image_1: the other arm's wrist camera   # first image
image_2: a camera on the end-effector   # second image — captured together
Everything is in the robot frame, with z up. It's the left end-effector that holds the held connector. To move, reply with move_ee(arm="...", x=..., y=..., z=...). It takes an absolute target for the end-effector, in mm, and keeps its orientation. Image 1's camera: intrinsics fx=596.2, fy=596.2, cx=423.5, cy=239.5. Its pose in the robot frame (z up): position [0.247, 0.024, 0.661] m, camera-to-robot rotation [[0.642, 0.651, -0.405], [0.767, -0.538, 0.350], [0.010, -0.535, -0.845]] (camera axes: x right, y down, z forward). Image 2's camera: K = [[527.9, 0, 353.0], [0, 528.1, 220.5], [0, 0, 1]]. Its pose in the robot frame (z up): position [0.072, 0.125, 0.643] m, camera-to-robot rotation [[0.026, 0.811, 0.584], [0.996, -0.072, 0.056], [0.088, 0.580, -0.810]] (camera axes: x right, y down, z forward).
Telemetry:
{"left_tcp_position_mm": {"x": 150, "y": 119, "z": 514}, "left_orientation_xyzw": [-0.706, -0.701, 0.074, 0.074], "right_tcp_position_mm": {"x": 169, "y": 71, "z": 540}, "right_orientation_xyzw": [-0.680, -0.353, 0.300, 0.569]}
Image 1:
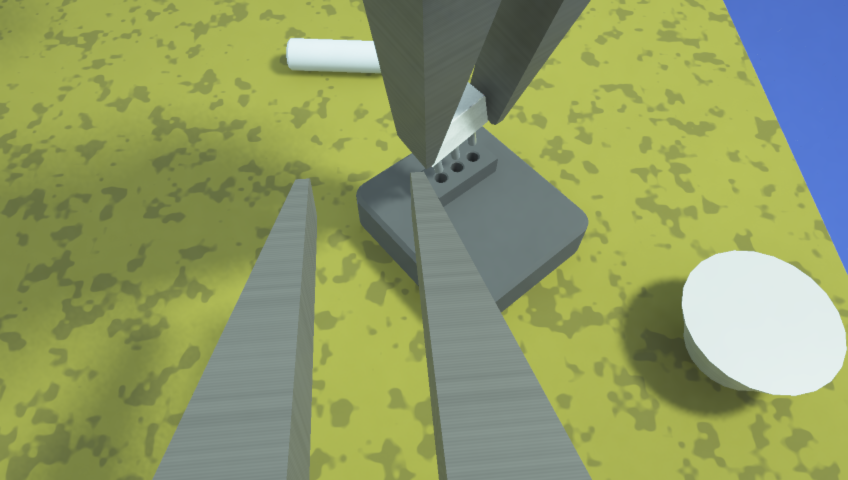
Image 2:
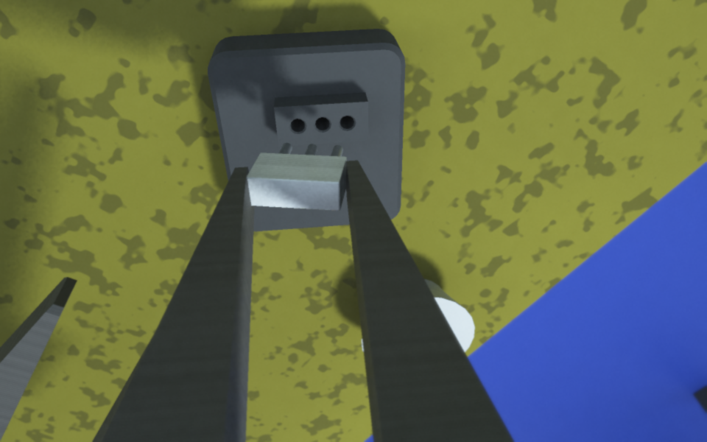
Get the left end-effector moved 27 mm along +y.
move_ee(arm="left", x=150, y=146, z=514)
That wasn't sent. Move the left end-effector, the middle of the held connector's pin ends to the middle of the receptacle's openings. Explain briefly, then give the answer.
Now at {"x": 150, "y": 119, "z": 514}
Move by {"x": -3, "y": 4, "z": -11}
x: 150 - 3 = 147
y: 119 + 4 = 123
z: 514 - 11 = 503
Final answer: move_ee(arm="left", x=147, y=123, z=503)
